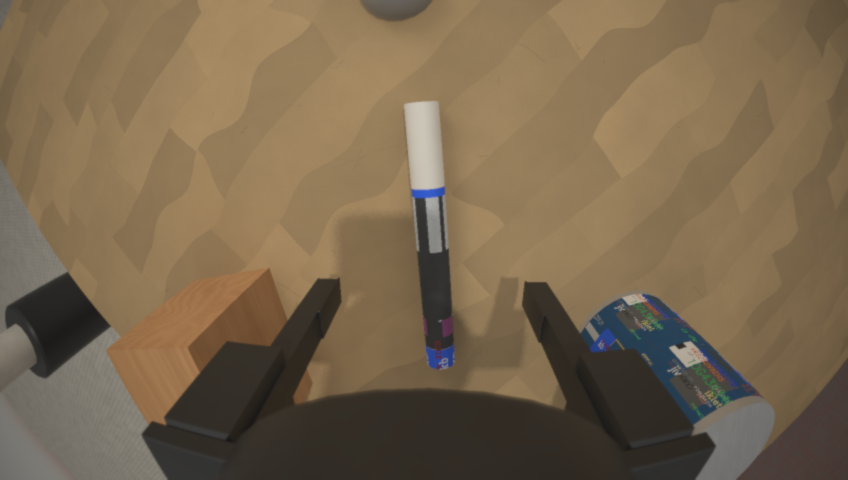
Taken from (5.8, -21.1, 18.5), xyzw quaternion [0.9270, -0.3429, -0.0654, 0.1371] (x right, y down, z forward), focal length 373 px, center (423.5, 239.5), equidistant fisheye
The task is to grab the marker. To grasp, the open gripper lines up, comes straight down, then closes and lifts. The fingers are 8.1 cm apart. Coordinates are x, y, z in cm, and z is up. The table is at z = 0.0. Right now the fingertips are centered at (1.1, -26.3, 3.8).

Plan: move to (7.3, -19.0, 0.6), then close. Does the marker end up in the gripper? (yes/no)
no

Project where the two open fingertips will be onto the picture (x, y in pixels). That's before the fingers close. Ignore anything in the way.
(344, 76) and (514, 77)

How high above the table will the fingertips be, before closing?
0.6 cm

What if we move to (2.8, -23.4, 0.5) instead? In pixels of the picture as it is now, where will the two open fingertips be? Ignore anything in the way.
(338, 201) and (500, 203)
